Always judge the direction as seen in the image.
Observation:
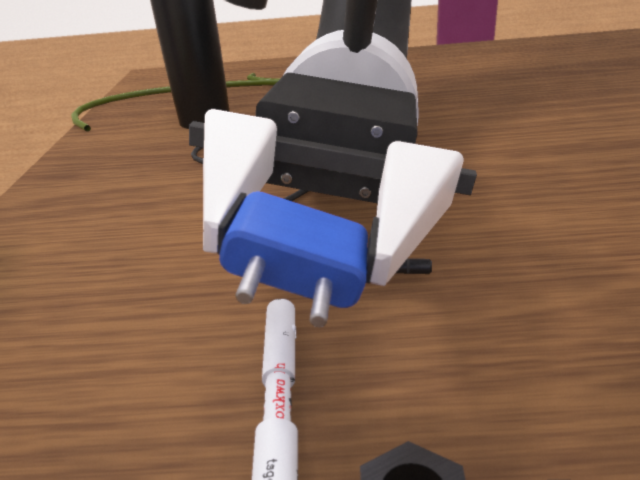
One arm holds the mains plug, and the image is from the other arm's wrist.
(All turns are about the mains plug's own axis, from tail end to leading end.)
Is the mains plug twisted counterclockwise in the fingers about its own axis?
no
